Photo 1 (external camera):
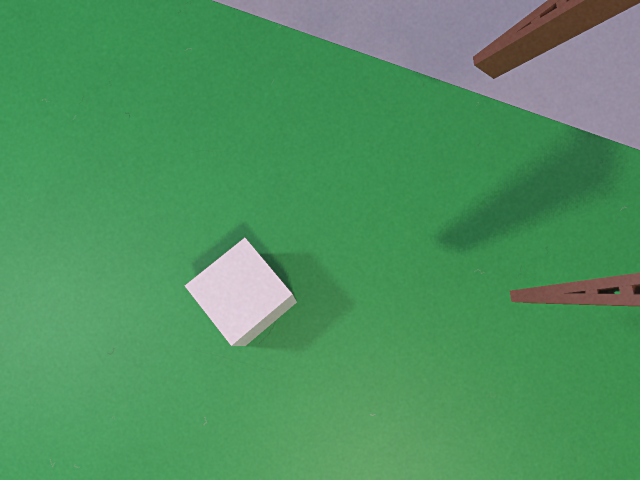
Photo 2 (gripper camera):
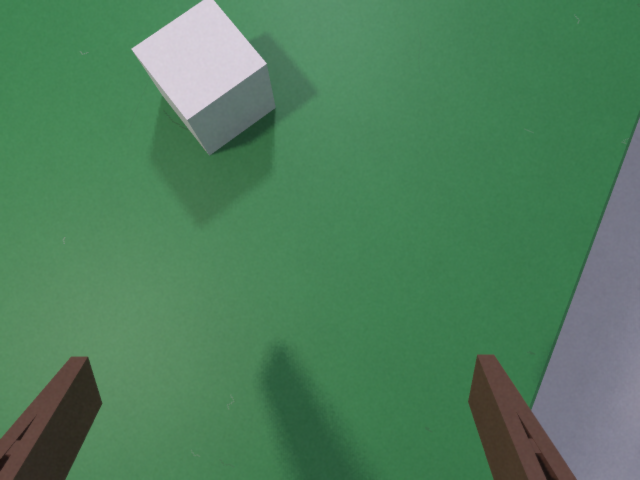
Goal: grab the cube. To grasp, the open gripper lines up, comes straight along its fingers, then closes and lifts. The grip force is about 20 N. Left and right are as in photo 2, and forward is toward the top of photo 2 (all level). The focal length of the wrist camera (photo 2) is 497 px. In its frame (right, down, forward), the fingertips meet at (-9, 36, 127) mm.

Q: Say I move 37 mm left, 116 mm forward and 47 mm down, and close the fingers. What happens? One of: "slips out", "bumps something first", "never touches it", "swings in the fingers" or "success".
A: success

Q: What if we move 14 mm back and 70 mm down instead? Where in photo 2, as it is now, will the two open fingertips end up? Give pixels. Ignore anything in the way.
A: (173, 401) and (421, 400)
